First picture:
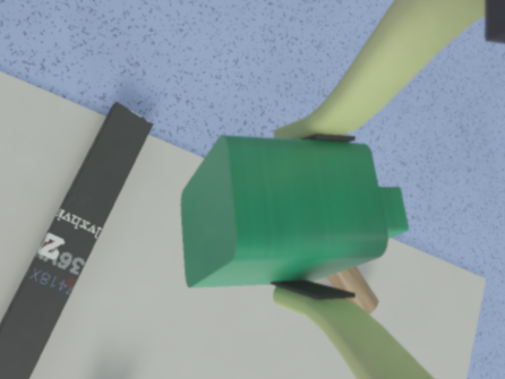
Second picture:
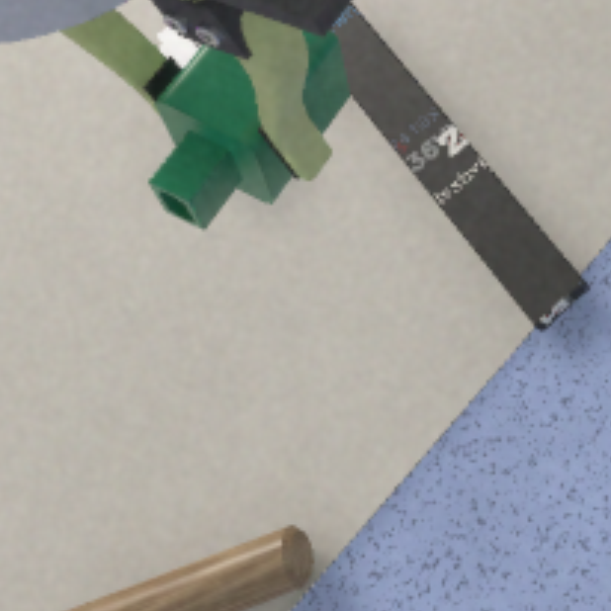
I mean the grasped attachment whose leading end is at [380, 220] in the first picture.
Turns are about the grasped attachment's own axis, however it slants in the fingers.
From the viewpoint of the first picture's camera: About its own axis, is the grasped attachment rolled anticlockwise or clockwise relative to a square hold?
anticlockwise
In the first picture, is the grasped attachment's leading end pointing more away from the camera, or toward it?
away
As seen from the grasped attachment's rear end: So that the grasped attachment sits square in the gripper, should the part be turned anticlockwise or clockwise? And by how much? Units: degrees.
clockwise, 17°
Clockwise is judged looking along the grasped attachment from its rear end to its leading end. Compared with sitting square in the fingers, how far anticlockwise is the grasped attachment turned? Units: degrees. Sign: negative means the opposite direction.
17
